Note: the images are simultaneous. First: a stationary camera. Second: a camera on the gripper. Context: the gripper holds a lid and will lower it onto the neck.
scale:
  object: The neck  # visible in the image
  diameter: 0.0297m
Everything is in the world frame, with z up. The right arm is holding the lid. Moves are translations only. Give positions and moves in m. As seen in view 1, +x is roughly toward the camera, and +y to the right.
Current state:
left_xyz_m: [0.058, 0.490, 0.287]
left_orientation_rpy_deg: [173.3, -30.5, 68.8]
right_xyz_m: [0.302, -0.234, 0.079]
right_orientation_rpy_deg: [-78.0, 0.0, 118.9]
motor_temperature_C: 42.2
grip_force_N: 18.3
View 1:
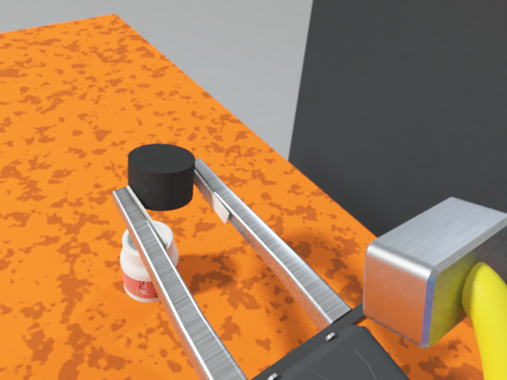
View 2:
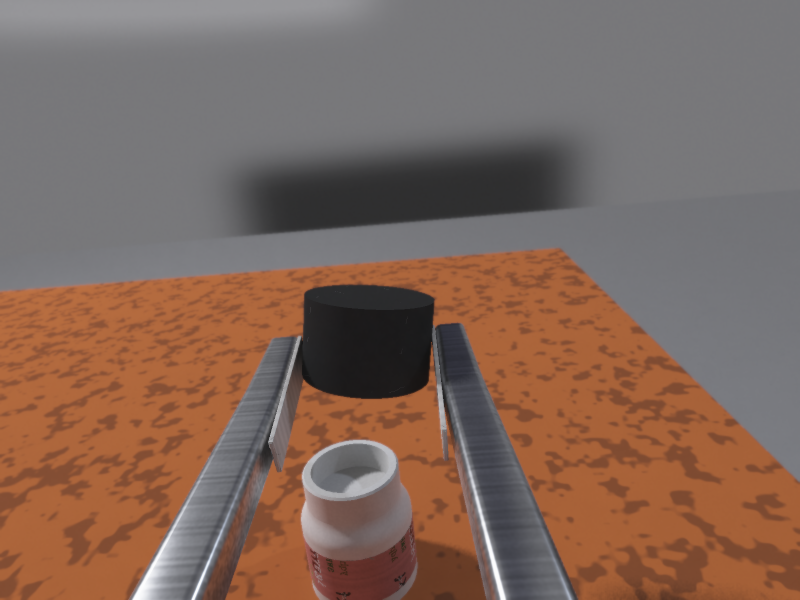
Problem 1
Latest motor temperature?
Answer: 42.2 C
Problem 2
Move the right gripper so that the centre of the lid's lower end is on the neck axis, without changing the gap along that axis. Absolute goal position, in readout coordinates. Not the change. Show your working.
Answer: Now at [0.302, -0.234, 0.079]
Move by [0.002, -0.009, 0.000]
x: 0.302 + 0.002 = 0.304
y: -0.234 - 0.009 = -0.243
z: 0.079 + 0.000 = 0.079
Answer: [0.304, -0.243, 0.079]
